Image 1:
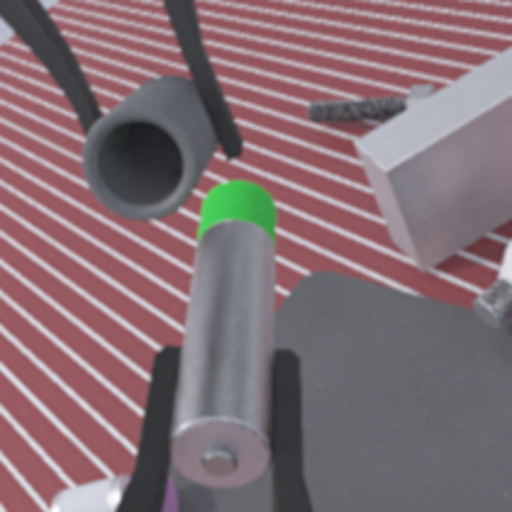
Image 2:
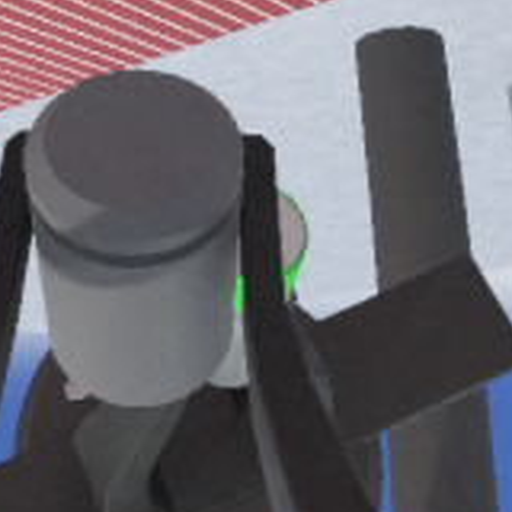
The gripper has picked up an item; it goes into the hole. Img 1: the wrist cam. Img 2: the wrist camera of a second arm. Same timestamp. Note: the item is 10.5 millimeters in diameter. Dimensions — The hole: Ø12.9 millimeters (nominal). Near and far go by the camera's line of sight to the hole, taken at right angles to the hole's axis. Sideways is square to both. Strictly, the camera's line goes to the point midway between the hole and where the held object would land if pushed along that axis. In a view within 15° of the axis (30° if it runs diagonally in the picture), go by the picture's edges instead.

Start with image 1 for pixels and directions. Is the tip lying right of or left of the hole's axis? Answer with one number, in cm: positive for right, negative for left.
1.55
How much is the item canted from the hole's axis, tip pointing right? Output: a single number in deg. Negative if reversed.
-11
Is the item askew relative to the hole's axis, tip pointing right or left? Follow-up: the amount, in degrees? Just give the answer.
Left, 11°
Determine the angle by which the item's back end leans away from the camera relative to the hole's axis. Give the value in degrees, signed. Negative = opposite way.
11
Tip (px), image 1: [239, 210]
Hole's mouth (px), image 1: [138, 165]
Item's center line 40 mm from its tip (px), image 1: [222, 425]
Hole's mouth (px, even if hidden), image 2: [141, 320]
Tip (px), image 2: [256, 231]
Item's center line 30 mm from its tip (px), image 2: [235, 316]
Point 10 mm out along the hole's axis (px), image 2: [143, 376]
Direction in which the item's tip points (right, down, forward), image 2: [0.02, -0.54, -0.84]
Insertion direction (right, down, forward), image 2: [-0.01, -0.75, -0.67]
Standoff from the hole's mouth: 0.14 cm
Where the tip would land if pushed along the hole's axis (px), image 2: [257, 222]
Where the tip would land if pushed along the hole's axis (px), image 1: [240, 207]
